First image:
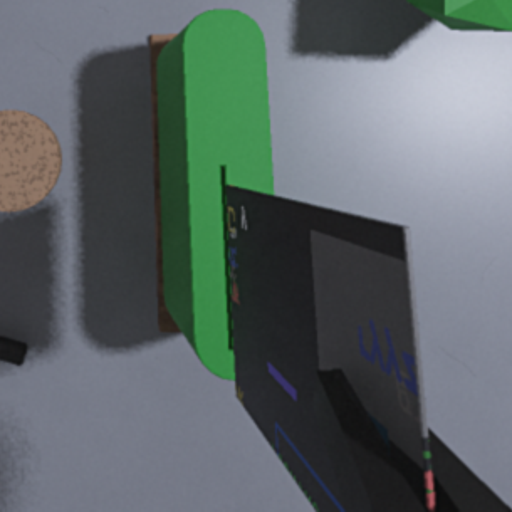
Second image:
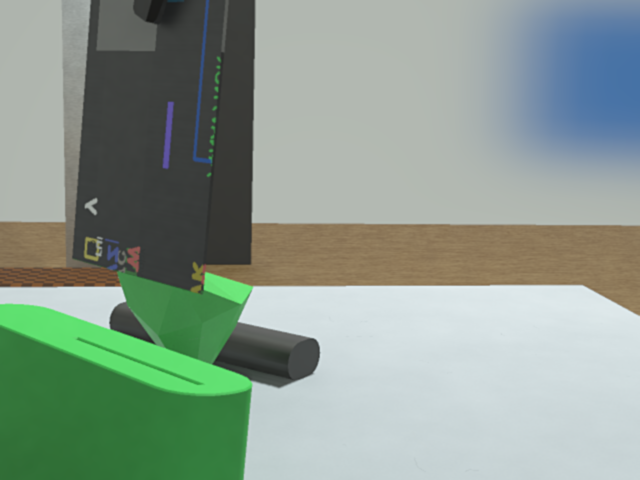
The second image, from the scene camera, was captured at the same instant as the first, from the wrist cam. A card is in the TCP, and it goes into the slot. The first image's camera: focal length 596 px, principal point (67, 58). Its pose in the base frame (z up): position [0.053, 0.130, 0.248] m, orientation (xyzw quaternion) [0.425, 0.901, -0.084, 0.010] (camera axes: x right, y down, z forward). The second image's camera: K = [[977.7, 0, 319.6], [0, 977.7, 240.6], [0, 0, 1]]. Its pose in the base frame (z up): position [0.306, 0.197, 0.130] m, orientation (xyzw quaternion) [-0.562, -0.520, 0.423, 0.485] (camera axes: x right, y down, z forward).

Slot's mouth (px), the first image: (226, 256)
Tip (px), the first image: (232, 287)
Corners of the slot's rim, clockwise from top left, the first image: (220, 169), (224, 169), (233, 346), (229, 346)
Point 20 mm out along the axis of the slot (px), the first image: (247, 269)
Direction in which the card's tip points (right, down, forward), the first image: [-0.01, 0.14, 0.99]
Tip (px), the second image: (132, 275)
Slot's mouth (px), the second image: (133, 359)
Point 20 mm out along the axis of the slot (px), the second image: (139, 282)
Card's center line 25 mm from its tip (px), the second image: (140, 175)
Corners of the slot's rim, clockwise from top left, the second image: (75, 338), (79, 338), (199, 382), (195, 383)
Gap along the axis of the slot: 22.8 mm
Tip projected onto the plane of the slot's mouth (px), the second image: (125, 364)
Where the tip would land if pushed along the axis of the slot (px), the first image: (210, 269)

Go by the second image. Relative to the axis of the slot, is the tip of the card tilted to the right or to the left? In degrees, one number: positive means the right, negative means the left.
0.0

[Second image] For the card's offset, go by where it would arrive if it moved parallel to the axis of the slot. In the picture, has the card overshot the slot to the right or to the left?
It has overshot to the left.

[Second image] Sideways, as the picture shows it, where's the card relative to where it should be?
Too far left

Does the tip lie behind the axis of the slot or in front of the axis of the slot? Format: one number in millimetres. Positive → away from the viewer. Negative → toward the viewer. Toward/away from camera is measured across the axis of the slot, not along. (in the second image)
-6.2

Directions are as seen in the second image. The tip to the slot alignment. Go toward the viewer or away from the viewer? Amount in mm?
6.2 mm away
